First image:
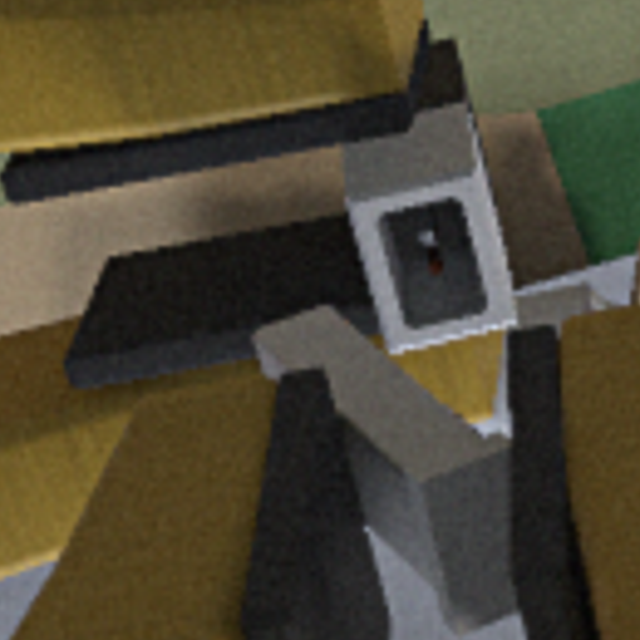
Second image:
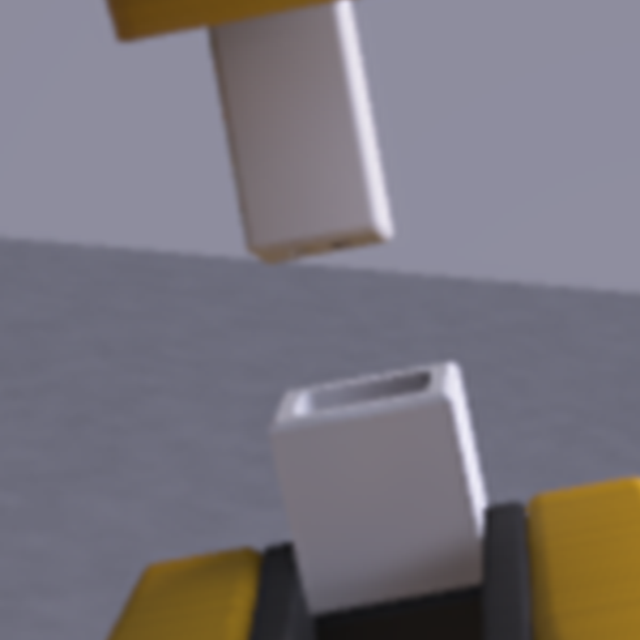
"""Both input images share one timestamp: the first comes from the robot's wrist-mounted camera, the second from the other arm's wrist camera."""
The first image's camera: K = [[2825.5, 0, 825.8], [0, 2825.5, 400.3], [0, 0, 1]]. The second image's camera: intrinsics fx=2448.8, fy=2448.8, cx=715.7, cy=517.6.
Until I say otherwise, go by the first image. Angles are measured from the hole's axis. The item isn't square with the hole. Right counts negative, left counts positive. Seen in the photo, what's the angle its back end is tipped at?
-19.7°
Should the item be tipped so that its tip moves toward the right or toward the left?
Its tip should move toward the right.
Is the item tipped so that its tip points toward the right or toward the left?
Its tip points toward the left.
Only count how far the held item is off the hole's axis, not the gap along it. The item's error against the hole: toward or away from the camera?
Away
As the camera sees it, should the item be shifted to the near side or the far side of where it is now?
the near side
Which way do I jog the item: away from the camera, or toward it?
toward
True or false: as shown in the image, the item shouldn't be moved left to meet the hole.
True
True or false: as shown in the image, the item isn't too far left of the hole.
False
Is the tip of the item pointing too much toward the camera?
No
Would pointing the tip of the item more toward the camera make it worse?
No
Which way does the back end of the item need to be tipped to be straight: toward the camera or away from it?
The back end needs to be tipped away from the camera.
